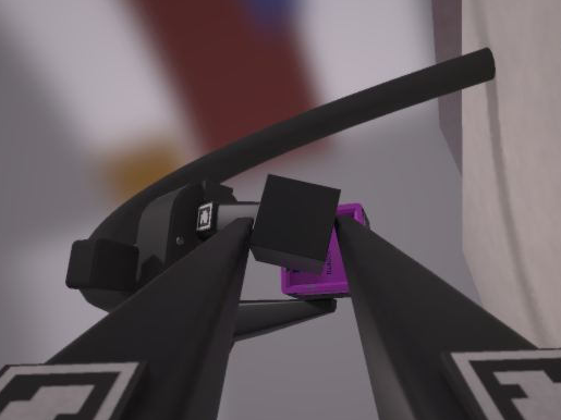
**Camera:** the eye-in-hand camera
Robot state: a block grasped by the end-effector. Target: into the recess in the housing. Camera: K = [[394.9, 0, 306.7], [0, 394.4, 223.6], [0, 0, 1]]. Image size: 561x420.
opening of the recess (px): (321, 248)
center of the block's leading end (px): (295, 237)
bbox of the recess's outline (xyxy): [288, 211, 358, 285]
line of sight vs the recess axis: 19 degrees
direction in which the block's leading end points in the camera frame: [-0.03, 0.30, 0.95]
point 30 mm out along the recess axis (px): (300, 227)
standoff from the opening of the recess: 0.0198 m
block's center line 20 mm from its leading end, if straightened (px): (277, 221)

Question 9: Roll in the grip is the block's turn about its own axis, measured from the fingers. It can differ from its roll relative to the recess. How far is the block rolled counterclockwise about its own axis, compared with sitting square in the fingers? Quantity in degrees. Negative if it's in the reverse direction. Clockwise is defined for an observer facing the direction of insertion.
-14

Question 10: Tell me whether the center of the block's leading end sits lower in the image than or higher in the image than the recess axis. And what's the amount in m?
lower, 0.0002 m

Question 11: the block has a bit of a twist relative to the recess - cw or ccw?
cw

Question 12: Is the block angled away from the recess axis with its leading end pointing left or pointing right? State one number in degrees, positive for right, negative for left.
-17

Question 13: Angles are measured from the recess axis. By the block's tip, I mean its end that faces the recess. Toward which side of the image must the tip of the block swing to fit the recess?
Right

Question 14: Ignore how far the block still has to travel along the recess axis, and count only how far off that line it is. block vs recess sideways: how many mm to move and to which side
4.8 mm, right

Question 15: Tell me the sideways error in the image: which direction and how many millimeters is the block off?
Left, 4.8 mm
